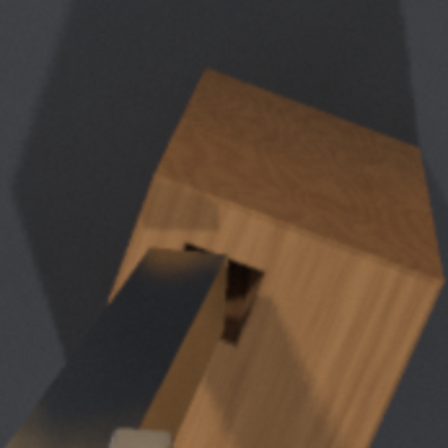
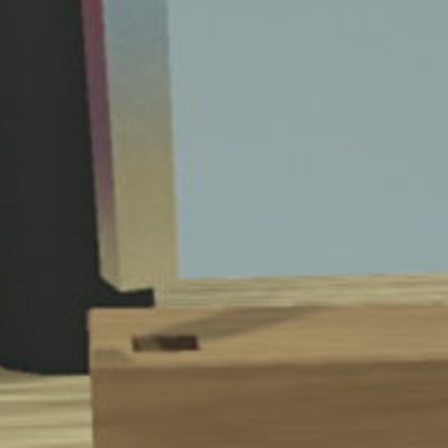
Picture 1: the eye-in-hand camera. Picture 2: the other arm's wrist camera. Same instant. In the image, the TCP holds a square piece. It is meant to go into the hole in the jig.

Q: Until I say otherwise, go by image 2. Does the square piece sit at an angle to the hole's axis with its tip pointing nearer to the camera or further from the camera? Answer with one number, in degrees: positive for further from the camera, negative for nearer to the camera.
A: +4
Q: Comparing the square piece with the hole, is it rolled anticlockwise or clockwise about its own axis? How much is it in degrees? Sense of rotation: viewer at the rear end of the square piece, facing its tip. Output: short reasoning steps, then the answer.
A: Across its tip, its midline runs from x=111, y=283 to x=167, y=276
Matched to the hole, that would run from x=109, y=281 to x=169, y=278
So it's rolled about 17° anticlockwise
=> 17° anticlockwise
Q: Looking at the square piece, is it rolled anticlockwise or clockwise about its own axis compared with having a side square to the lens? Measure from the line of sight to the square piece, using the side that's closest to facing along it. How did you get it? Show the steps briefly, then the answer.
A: Across its tip, its midline runs from x=111, y=283 to x=167, y=276
Square to the camera, that would run from x=109, y=281 to x=169, y=278
So it's rolled about 19° anticlockwise
=> anticlockwise
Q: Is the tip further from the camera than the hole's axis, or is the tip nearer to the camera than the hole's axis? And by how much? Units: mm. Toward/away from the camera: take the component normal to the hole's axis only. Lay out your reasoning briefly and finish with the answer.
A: Image 2: tip at x=139, y=280, hole at x=165, y=342
Image 1: tip at x=186, y=288, hole at x=211, y=294
Let g be the gap along the axis, d the offset away from image 2's camera, and s the offset to the right in image 2
s ≈ -4.0 mm
In image 2 it looks 10.1 mm out along the axis: 0.97 g + 0.25 d = 10.1
In image 1 it looks -3.1 mm across the axis (right is positive): 0.99 d - 0.16 s = -3.1
Solving: g = 11.4 mm, d = -3.8 mm
=> 3.8 mm nearer
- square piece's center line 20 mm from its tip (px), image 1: x=155, y=344
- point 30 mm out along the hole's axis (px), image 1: x=185, y=394
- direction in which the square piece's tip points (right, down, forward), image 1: [0.15, -0.26, 0.95]
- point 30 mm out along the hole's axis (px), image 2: x=162, y=157
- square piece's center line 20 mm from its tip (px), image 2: x=132, y=151
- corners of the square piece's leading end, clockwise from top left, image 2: x=101, y=276, x=156, y=269, x=178, y=283, x=121, y=291
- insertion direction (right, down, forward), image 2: [-0.01, 0.93, 0.37]
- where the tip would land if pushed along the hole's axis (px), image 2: x=141, y=348
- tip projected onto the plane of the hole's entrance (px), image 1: x=196, y=257
